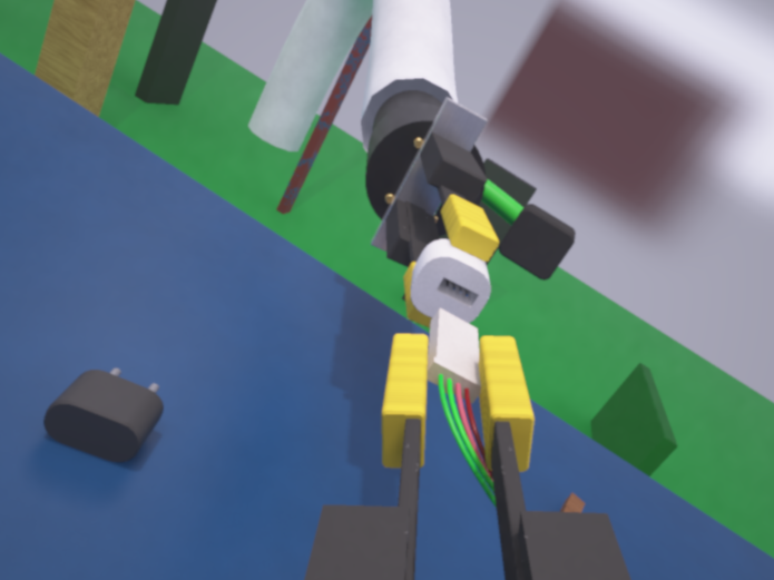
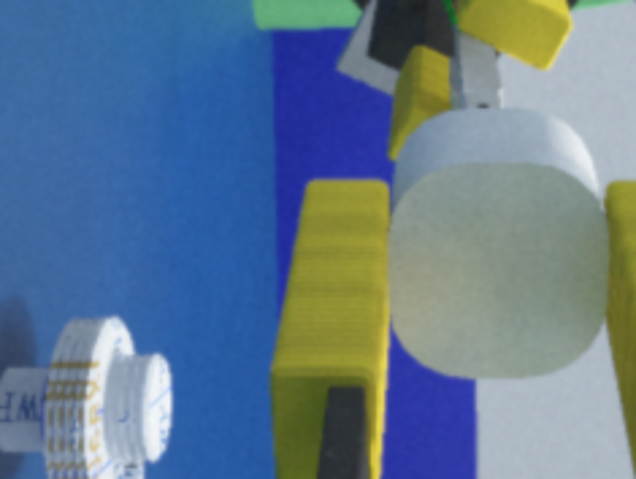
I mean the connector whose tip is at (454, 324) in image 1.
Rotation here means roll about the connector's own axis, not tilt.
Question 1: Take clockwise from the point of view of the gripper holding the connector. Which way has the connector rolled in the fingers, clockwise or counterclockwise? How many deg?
30 degrees clockwise
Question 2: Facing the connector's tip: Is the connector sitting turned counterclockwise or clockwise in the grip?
Counterclockwise
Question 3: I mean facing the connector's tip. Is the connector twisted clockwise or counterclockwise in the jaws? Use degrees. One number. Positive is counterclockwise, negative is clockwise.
30
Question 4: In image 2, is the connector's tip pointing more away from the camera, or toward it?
Toward
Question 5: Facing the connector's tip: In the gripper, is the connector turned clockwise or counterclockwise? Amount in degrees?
30 degrees counterclockwise
